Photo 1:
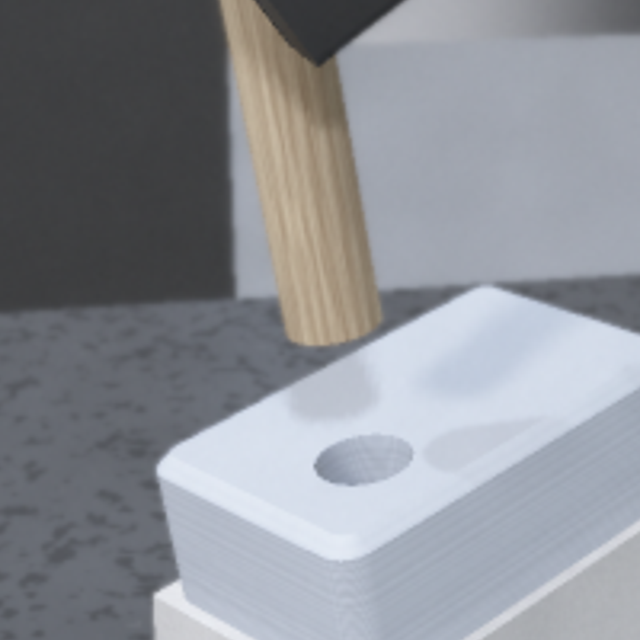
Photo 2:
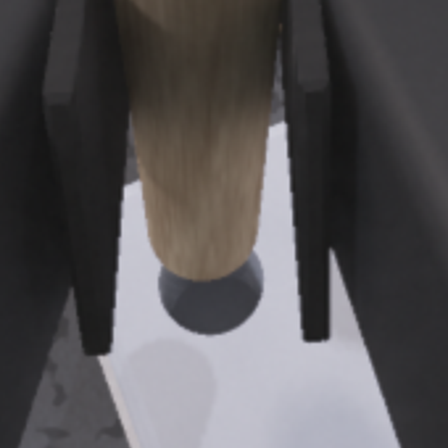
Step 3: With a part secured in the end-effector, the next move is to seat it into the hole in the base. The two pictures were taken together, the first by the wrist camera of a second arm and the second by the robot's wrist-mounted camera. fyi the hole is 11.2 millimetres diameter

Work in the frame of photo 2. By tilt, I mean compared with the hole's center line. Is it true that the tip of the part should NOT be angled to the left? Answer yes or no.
yes
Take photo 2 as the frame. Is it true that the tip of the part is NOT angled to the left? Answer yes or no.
no
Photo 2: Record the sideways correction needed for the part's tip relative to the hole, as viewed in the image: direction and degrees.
Right, 3°
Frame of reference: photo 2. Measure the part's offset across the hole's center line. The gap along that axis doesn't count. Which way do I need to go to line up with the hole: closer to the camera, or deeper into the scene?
Closer to the camera.
